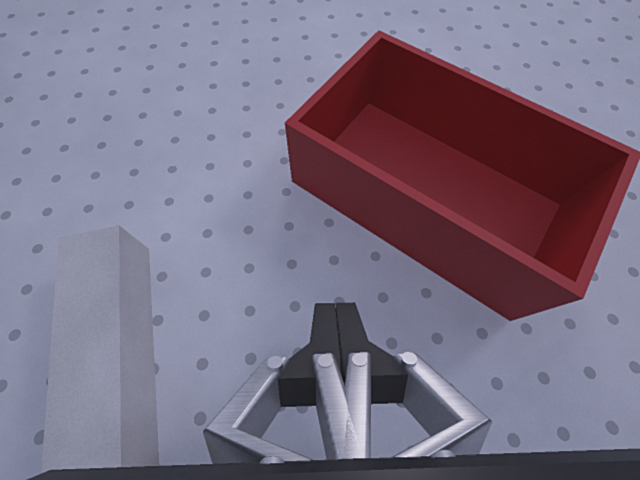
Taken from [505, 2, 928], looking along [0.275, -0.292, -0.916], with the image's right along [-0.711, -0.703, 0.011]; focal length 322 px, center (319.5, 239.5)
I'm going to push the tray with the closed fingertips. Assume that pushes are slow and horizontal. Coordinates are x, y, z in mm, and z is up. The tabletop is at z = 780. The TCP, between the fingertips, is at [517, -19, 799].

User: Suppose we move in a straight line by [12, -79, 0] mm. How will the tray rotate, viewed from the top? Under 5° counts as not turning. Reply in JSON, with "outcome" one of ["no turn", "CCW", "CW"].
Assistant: {"outcome": "no turn"}

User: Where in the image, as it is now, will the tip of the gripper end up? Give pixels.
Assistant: [431, 179]
